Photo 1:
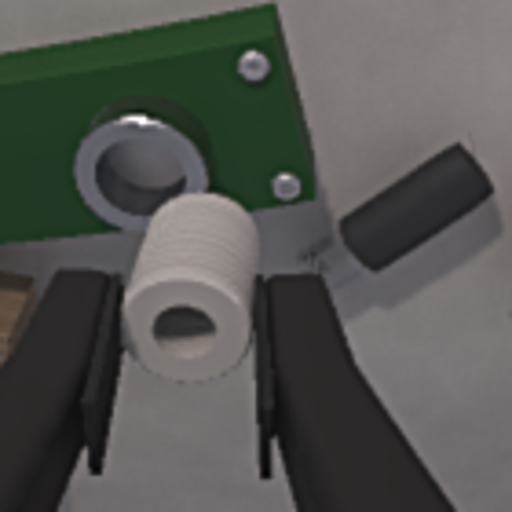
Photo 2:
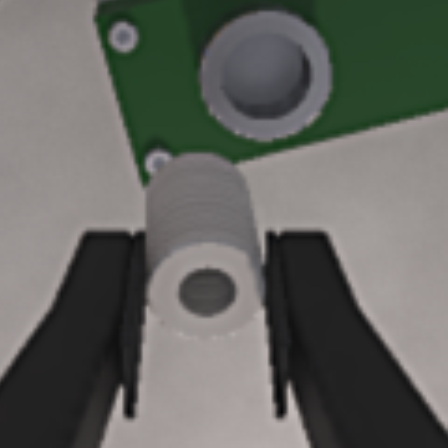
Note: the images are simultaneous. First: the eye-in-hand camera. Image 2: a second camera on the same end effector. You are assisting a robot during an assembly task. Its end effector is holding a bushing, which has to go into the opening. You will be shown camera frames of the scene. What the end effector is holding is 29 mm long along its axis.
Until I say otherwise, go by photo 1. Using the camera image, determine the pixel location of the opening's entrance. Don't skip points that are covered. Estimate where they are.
[140, 178]
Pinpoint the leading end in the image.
[203, 242]
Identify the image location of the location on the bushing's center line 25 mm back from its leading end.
[187, 316]
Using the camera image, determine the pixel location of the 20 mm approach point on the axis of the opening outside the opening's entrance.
[123, 228]
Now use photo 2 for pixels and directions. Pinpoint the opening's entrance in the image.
[266, 76]
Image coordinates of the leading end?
[197, 199]
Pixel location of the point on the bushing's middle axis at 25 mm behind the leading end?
[205, 277]
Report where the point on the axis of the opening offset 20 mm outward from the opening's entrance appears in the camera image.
[279, 101]
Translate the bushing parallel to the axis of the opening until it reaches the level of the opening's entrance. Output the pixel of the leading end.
[186, 131]
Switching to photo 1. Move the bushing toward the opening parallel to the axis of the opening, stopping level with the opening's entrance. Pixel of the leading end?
[222, 133]
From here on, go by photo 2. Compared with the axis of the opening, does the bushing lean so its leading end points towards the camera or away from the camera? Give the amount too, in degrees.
towards, 7 deg
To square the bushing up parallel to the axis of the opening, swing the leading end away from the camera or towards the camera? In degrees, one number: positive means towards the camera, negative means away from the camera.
-7
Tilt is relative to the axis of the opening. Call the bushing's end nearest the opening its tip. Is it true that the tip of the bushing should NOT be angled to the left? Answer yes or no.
no
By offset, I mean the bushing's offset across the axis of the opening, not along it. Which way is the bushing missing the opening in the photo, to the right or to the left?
It's missing it to the left.
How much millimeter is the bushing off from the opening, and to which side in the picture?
20.1 mm to the left
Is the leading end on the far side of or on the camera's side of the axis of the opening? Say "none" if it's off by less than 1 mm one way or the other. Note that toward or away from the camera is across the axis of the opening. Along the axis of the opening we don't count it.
far side
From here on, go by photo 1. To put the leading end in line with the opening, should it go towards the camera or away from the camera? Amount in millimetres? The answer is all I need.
away, 15.6 mm
